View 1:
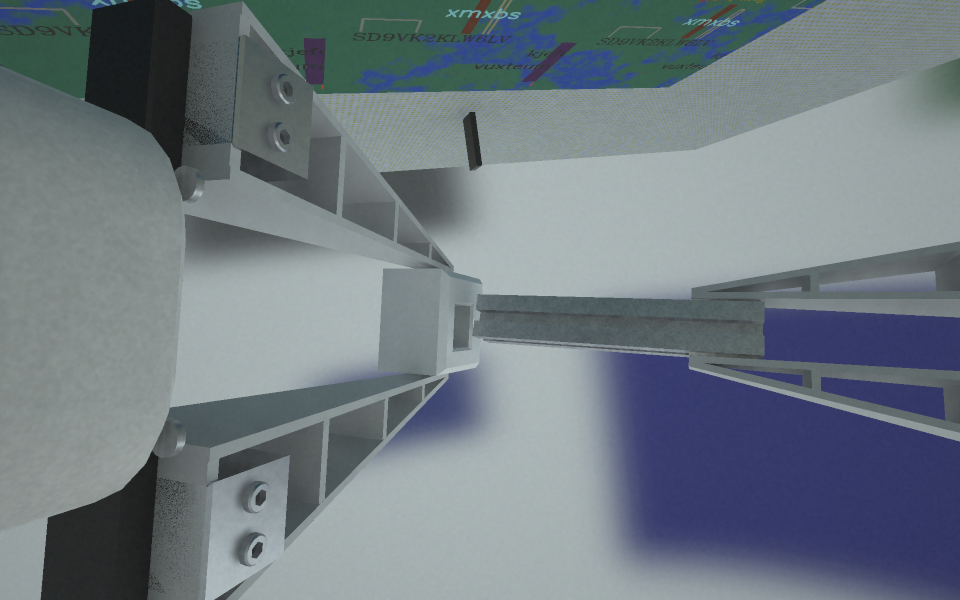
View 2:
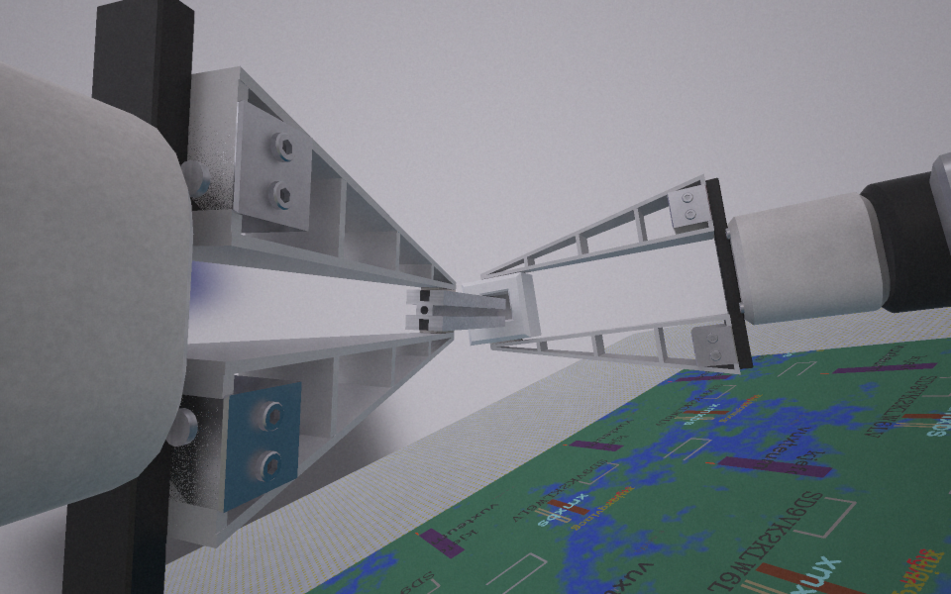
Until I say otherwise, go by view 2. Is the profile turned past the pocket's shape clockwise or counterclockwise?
clockwise

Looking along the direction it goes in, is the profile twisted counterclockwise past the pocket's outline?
No.

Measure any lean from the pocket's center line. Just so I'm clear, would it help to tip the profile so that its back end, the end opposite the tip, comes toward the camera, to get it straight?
No

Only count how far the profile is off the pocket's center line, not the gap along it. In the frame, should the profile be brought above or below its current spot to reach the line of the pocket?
Above

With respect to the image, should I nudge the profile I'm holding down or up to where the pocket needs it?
up

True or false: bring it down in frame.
False
